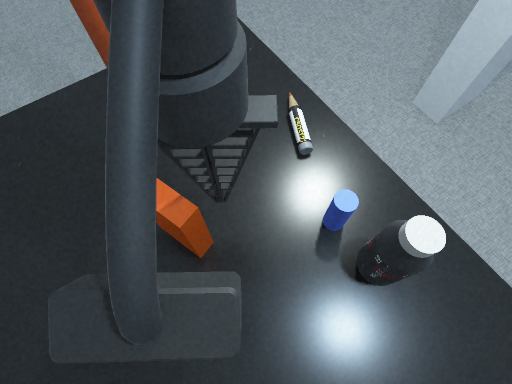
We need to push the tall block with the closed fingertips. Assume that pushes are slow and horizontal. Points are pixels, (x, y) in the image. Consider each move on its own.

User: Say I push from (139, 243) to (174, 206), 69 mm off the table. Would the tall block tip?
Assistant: Yes.

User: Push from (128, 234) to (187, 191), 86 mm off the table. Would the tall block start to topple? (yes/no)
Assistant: yes
